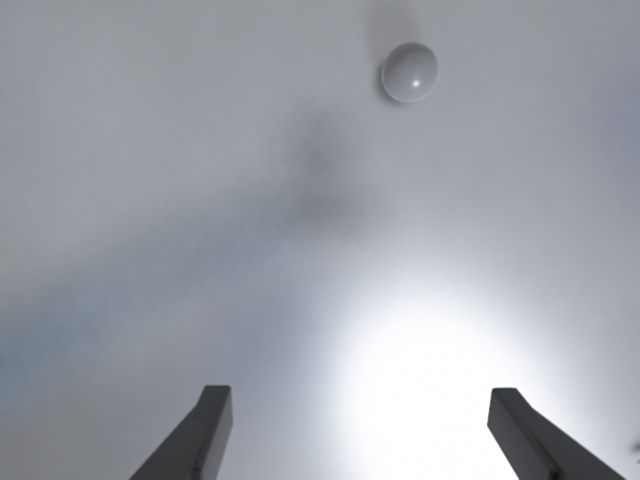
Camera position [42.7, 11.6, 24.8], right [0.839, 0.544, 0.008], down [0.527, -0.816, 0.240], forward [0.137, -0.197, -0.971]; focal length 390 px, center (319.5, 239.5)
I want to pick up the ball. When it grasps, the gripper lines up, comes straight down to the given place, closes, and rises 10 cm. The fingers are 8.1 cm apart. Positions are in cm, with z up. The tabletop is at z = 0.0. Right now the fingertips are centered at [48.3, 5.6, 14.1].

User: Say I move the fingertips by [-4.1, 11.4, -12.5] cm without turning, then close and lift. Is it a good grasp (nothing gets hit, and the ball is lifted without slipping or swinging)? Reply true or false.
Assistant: true
